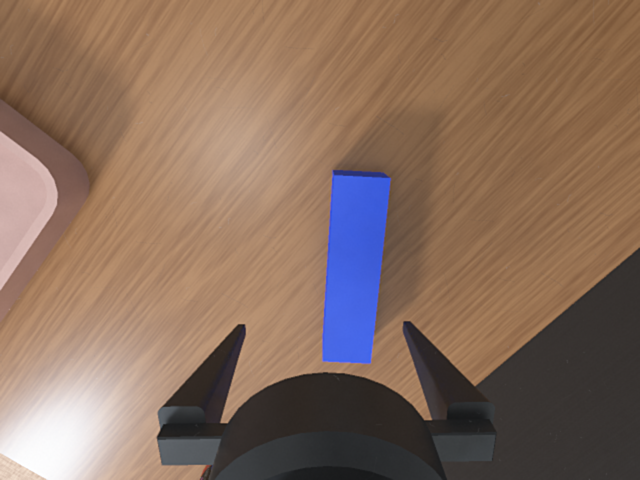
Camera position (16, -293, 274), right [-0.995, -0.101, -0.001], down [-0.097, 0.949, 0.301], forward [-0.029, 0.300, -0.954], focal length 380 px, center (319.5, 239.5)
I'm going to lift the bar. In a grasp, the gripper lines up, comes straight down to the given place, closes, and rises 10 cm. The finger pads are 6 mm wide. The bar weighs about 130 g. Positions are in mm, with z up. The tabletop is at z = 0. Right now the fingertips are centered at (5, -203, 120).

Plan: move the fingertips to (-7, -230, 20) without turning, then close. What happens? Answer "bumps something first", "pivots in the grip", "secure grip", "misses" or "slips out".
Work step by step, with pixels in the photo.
Open fingertips: (292, 220) and (396, 218)
Their height above the table: 20 mm
Way in: clear.
The fingers overlap it by 9 mm from their tips.
Width at the pads: 36 mm
Once gripped, the pads press on it head-on.
Weight: about 130 g
Center of mass: (352, 269), 40 mm horizontally from the middle of where it's gripped
The pads can hold that.
Answer: secure grip

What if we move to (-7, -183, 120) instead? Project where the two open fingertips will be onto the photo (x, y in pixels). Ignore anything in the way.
(268, 368) and (419, 365)

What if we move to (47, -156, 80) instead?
(184, 356) and (305, 354)
